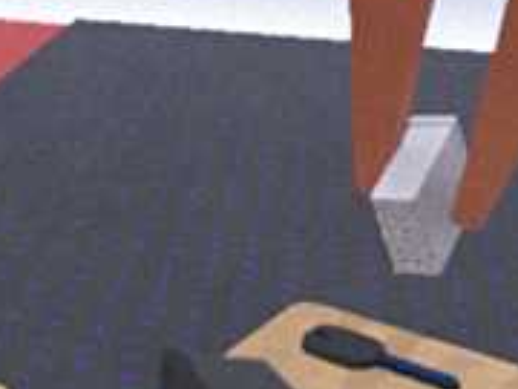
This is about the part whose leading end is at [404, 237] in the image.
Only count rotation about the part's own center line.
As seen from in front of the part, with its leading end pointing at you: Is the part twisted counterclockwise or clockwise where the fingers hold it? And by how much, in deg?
22 deg counterclockwise

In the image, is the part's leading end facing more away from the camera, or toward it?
Toward
